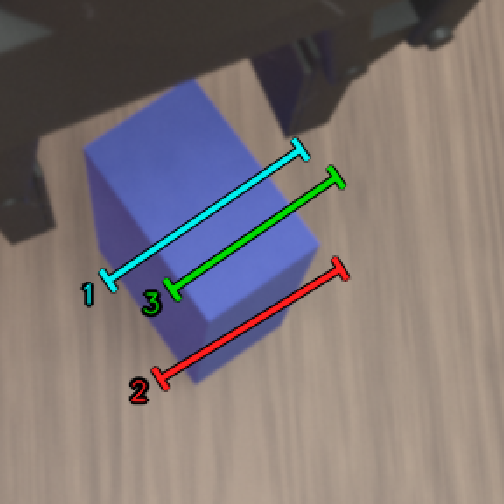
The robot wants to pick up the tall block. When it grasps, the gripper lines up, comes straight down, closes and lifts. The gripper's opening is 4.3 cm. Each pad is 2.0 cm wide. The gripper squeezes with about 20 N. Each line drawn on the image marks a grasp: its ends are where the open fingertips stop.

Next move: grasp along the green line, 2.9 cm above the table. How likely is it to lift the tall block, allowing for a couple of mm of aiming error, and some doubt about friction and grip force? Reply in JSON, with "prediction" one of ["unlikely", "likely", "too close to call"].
{"prediction": "unlikely"}
